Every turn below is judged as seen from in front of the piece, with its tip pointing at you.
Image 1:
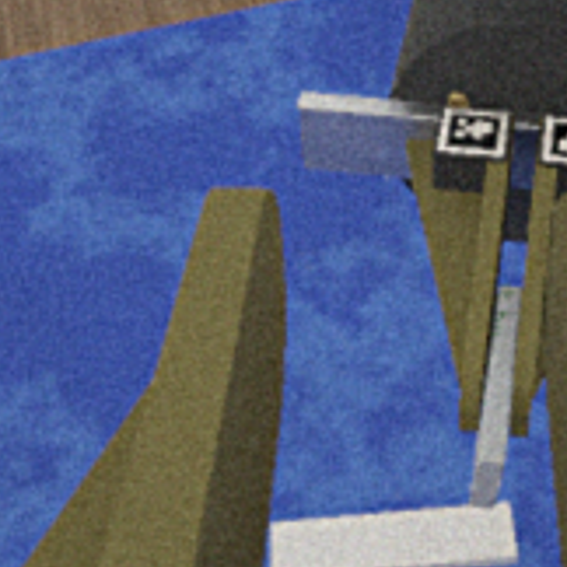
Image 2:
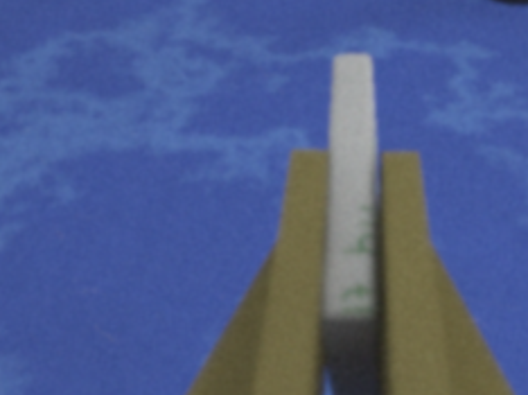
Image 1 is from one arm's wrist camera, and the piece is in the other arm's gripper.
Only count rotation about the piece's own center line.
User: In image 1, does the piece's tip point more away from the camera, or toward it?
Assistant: toward
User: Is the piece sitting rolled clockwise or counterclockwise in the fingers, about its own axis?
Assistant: clockwise
